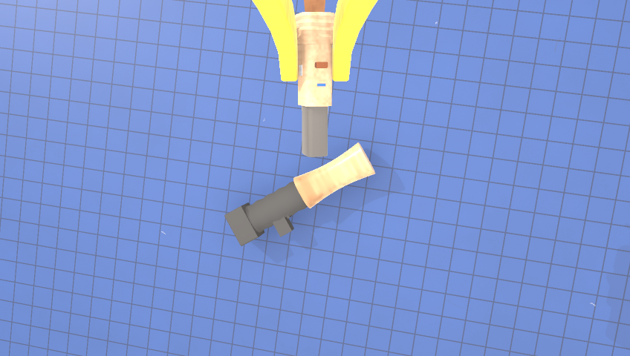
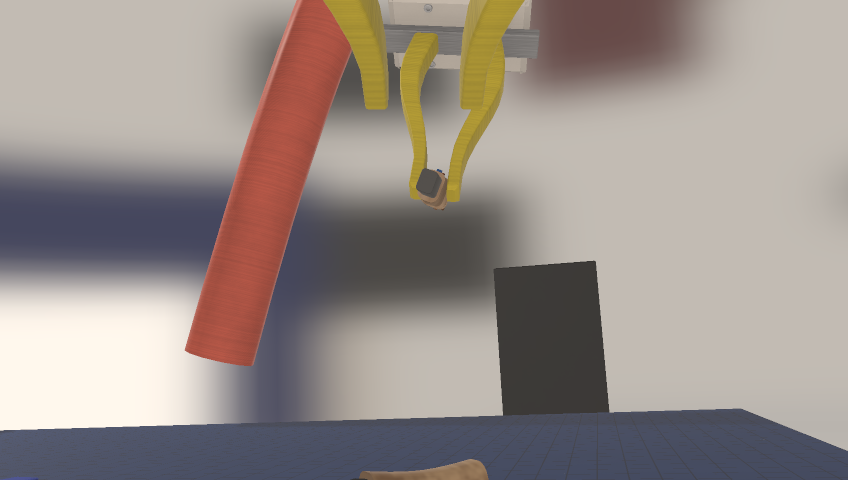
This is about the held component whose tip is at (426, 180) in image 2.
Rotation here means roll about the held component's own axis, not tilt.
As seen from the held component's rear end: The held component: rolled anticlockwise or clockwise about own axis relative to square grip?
anticlockwise
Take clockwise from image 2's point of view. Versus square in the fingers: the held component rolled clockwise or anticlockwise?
clockwise
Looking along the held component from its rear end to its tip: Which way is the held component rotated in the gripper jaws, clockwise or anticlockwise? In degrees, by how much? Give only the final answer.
17° anticlockwise
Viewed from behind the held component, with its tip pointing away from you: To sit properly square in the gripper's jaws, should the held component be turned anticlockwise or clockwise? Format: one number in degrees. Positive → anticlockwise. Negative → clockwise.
-17
